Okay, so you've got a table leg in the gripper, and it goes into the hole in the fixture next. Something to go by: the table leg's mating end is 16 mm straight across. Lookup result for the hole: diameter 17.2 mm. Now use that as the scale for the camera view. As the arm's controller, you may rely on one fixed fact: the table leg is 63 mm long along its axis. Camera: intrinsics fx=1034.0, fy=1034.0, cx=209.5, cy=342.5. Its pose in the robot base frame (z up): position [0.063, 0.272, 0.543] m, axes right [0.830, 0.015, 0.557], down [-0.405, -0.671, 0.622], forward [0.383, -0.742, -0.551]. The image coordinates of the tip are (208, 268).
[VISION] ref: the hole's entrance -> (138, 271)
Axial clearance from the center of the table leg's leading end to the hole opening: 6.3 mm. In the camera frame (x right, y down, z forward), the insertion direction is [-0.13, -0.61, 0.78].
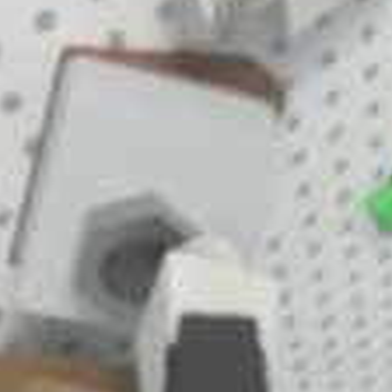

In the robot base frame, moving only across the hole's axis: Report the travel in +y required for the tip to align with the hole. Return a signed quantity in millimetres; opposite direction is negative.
-3.4
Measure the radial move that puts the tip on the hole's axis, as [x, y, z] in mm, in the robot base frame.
[-13.1, -3.4, -5.8]
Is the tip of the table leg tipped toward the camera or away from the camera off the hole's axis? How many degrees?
Away, 4 degrees
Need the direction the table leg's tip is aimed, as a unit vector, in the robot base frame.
[0.55, -0.22, -0.80]
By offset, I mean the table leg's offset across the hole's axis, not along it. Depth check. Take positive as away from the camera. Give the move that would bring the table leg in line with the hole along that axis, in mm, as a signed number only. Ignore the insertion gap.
+1.6
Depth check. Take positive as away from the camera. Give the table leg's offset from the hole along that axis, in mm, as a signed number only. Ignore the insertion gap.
-1.6
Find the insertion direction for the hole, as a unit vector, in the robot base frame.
[0.43, -0.17, -0.88]
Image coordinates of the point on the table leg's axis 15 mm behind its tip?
(207, 308)
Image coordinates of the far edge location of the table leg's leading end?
(213, 297)
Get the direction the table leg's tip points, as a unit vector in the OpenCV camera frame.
[0.01, -0.57, 0.82]
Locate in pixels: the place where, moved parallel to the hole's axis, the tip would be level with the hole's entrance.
(204, 252)
